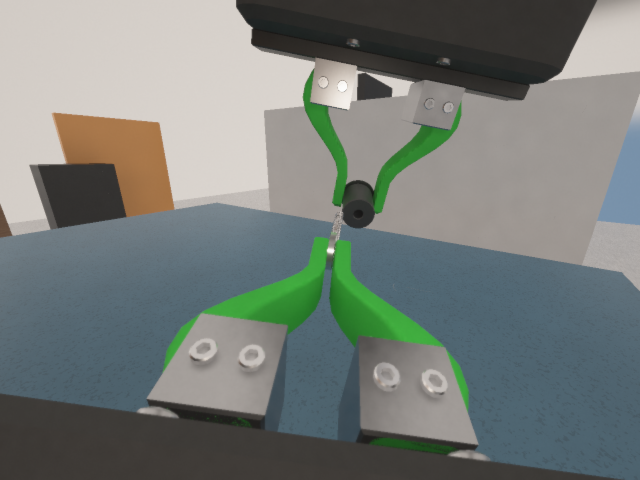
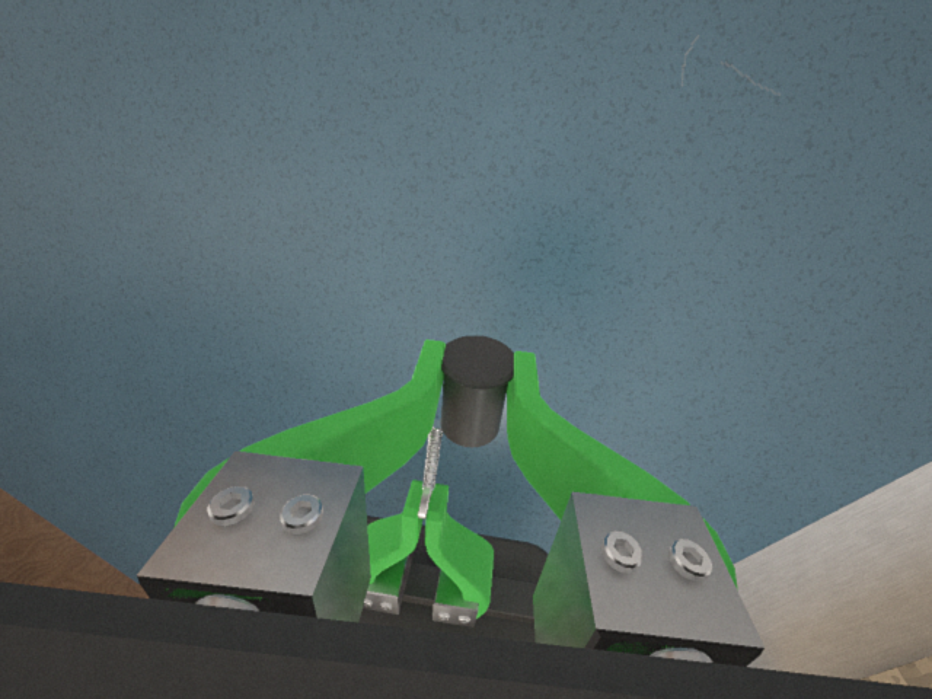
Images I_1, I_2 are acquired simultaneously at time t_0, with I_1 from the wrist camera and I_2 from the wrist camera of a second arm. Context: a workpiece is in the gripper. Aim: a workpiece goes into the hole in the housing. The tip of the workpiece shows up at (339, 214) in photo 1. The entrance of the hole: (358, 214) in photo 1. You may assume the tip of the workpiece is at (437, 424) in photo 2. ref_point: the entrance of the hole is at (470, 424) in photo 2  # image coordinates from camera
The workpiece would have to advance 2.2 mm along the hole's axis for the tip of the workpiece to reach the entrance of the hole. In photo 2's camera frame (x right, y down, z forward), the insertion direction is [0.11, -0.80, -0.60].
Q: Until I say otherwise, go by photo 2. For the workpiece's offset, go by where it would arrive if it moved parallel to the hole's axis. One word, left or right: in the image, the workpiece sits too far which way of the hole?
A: left

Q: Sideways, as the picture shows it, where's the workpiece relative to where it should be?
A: Too far left
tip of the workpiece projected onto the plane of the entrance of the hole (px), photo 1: (339, 212)
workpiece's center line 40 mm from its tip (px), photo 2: (425, 505)

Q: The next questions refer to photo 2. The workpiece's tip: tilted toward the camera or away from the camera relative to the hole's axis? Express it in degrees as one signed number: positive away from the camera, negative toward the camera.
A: +1

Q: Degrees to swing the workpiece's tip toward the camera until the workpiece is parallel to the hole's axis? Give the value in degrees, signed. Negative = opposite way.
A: +1

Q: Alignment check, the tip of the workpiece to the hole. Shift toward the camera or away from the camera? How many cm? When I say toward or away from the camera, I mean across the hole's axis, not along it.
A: toward, 0.11 cm
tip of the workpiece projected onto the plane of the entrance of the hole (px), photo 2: (437, 418)
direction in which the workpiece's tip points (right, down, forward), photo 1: [0.12, -0.49, 0.86]

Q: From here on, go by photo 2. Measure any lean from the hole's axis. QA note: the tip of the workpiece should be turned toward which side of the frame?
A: Left

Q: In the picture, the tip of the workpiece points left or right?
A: right
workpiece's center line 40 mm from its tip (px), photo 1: (329, 259)
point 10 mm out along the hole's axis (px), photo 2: (467, 447)

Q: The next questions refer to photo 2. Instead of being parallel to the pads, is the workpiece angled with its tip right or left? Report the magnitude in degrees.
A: right, 3°

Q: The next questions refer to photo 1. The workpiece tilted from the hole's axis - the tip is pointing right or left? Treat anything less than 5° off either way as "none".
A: none

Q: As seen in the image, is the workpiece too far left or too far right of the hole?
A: Too far left

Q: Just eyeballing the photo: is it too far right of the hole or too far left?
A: It's too far left.
